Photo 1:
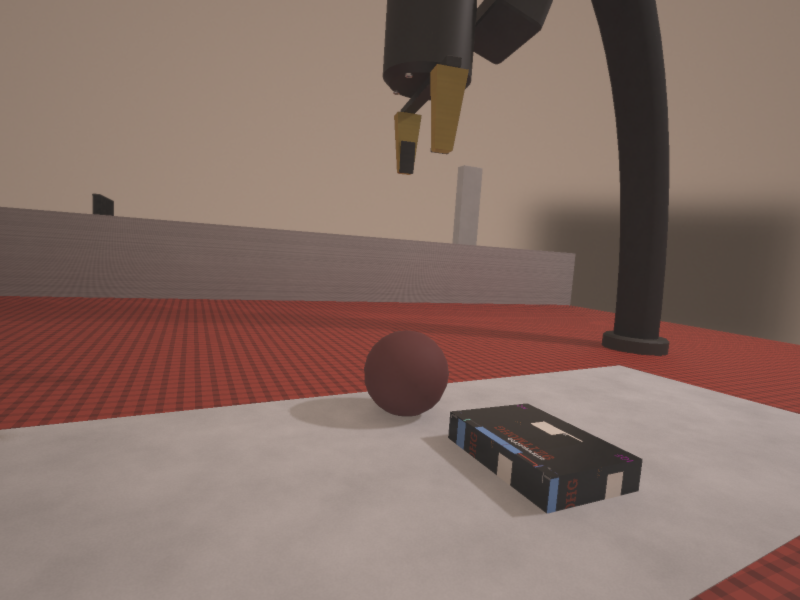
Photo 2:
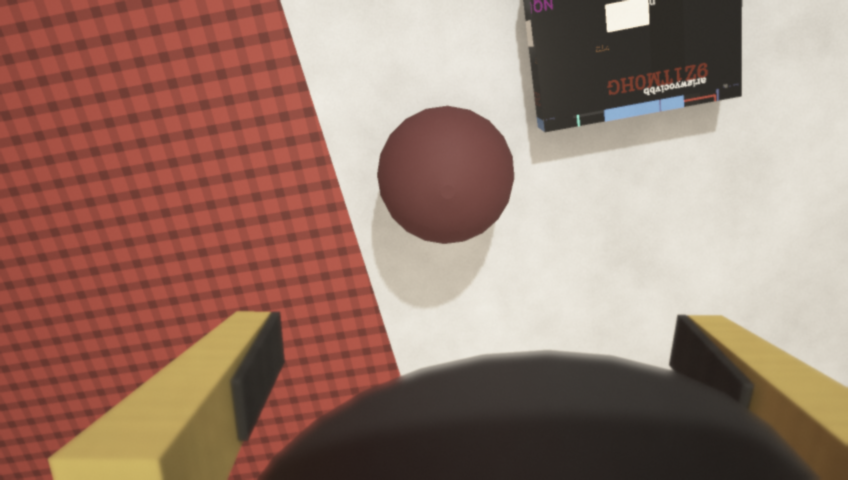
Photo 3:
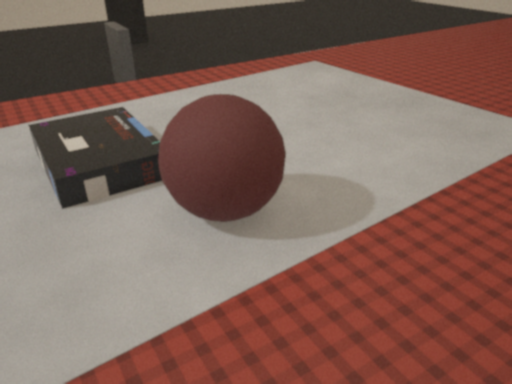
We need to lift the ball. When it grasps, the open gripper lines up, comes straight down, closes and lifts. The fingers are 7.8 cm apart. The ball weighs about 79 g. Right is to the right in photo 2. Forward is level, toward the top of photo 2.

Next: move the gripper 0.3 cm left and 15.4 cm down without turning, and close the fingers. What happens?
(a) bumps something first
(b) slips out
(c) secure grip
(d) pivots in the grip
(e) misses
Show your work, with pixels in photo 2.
Open fingertips: (359, 175) and (525, 176)
Their height above the table: 2.9 cm
Way in: clear.
The fingers overlap it by 3.4 cm from their tips.
Width at the pads: 6.3 cm
Once gripped, the pads press on it head-on.
Weight: about 79 g
Center of mass: (445, 175), 0.1 cm horizontally from the middle of where it's gripped
The pads can hold that.
Answer: c

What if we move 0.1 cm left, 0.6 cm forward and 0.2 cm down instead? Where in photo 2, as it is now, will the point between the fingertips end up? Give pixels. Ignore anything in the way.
(473, 309)

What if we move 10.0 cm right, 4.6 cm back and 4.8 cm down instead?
(782, 396)
